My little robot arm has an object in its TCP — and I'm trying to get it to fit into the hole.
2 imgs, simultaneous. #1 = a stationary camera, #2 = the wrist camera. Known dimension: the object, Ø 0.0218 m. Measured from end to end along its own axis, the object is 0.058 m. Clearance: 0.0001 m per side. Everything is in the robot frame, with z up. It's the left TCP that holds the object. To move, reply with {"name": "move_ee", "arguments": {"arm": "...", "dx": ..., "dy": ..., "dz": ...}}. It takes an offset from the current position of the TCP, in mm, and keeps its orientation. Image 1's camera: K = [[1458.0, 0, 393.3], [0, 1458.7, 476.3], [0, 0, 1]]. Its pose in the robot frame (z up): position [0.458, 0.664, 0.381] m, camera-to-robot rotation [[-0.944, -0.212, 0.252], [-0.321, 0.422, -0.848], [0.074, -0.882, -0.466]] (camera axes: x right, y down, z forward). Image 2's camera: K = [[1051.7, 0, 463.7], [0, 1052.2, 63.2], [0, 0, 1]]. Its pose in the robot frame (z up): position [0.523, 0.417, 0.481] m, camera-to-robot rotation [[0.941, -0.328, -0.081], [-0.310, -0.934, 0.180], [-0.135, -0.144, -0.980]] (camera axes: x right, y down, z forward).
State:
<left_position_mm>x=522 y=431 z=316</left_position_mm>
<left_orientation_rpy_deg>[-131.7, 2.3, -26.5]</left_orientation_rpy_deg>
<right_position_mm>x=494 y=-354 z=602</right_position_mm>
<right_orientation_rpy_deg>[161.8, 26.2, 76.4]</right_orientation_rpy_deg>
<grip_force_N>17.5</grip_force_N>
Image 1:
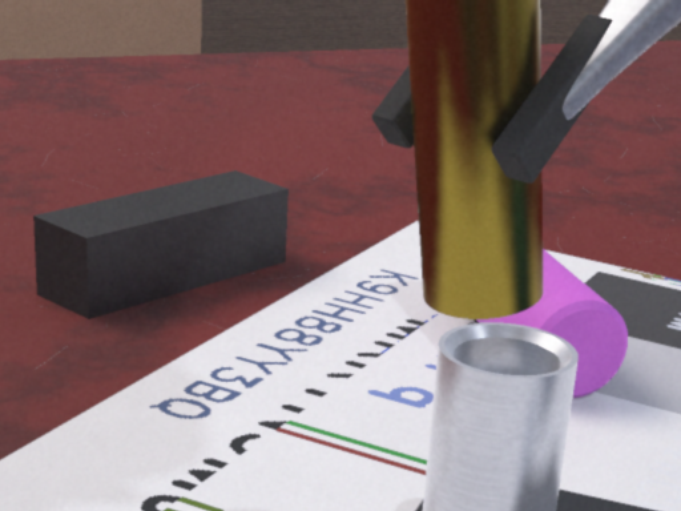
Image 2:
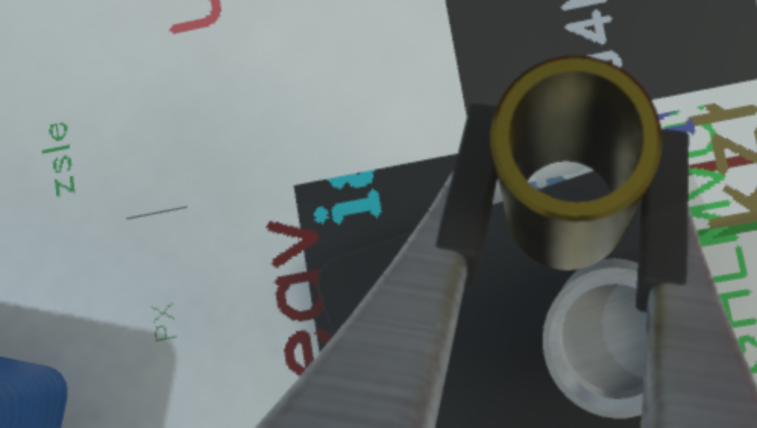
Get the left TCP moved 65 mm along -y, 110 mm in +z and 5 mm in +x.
{"name": "move_ee", "arguments": {"arm": "left", "dx": 5, "dy": -65, "dz": 110}}

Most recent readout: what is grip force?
17.5 N

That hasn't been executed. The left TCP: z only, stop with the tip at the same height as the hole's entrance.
{"name": "move_ee", "arguments": {"arm": "left", "dx": 0, "dy": 0, "dz": -21}}
